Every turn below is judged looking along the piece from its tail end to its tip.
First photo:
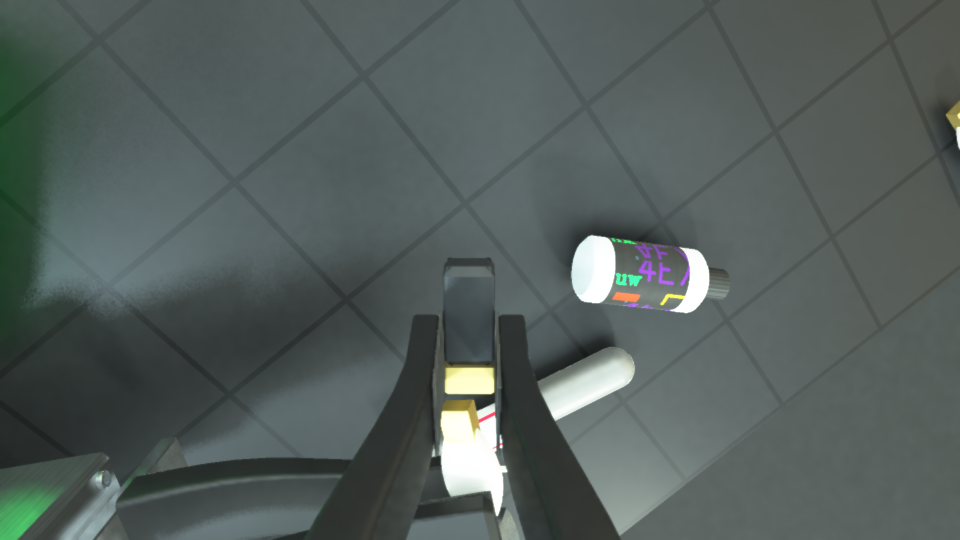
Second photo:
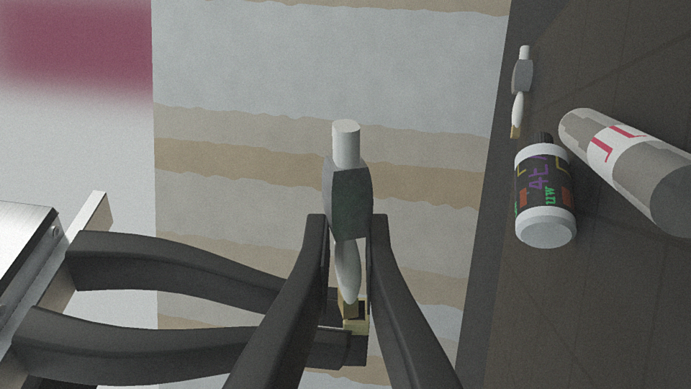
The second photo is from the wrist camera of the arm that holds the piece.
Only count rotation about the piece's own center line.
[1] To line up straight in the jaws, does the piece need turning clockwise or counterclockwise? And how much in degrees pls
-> clockwise, 16°
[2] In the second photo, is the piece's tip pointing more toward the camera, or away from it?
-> away
